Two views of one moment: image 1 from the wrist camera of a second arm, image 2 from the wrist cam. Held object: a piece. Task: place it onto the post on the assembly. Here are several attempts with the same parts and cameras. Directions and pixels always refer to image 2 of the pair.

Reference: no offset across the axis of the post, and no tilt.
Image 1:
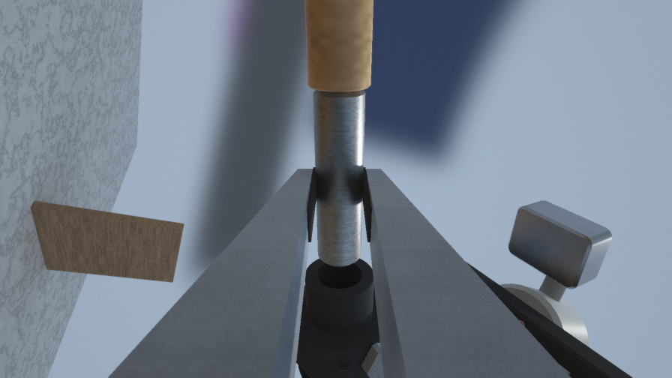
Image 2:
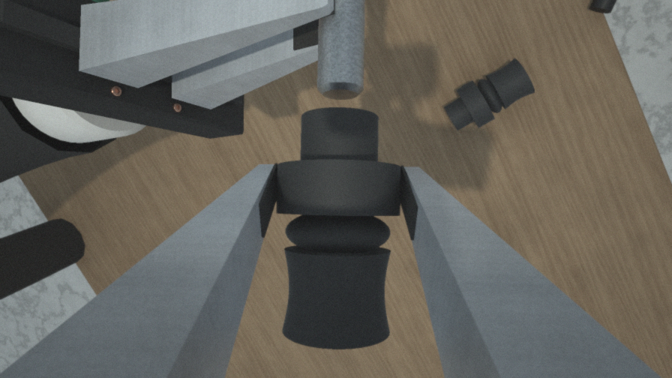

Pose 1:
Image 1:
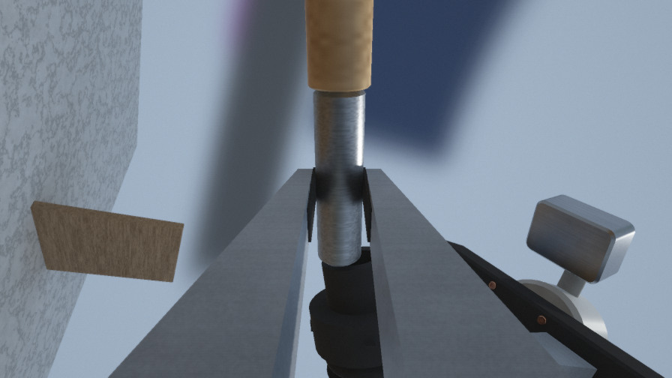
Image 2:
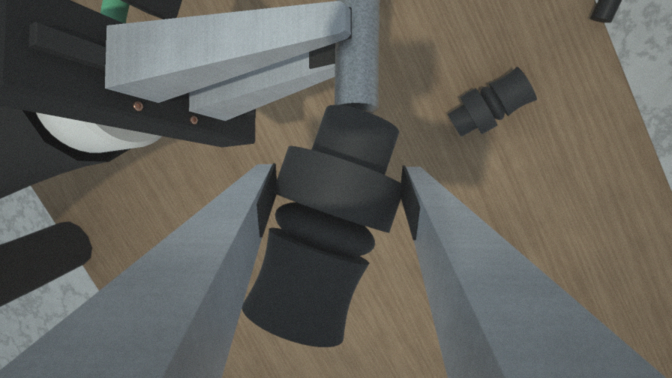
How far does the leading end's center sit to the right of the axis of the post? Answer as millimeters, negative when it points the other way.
3

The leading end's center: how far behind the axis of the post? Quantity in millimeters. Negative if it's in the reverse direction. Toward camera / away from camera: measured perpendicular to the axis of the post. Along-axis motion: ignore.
-8
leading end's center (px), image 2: [362, 120]
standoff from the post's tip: 4 mm
